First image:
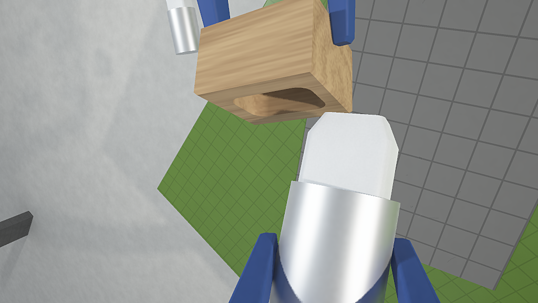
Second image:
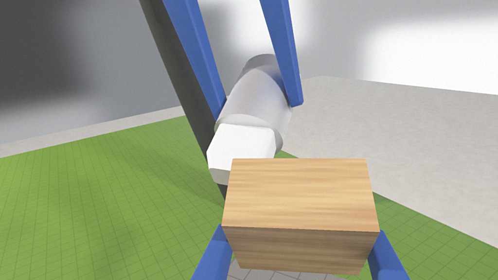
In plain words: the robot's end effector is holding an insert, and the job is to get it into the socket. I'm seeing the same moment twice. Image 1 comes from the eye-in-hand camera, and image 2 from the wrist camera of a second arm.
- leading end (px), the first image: [356, 118]
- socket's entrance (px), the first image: [278, 103]
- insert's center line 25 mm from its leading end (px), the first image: [344, 185]
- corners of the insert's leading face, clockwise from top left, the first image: [322, 111], [384, 115], [390, 126], [334, 121]
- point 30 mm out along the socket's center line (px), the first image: [274, 176]
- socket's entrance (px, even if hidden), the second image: [293, 186]
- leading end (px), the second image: [231, 178]
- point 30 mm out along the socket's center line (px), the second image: [293, 135]
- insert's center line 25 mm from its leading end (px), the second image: [246, 140]
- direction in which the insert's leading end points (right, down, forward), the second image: [-0.28, 0.74, -0.61]
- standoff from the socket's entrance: 0.81 cm
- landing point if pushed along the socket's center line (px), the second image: [229, 193]
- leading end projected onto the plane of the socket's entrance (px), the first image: [356, 98]
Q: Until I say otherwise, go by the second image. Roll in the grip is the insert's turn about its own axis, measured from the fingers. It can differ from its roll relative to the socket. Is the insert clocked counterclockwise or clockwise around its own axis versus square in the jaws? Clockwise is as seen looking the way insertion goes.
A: counterclockwise
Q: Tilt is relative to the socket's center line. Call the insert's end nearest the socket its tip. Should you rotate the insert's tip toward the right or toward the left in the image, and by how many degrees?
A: Toward the right, 11°
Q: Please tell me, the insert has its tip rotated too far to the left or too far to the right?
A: Too far to the left.
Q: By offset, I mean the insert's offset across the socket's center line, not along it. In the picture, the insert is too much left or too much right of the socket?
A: Too much left
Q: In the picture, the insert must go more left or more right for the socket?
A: More right
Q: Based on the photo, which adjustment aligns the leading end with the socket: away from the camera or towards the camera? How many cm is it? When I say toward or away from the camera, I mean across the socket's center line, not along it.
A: towards, 1.08 cm
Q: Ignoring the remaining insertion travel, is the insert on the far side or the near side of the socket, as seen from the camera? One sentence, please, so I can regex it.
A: It is on the far side.
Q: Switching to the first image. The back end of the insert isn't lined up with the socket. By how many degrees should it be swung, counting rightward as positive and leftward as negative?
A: +10°
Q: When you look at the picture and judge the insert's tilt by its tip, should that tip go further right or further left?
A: The tip should go further left.
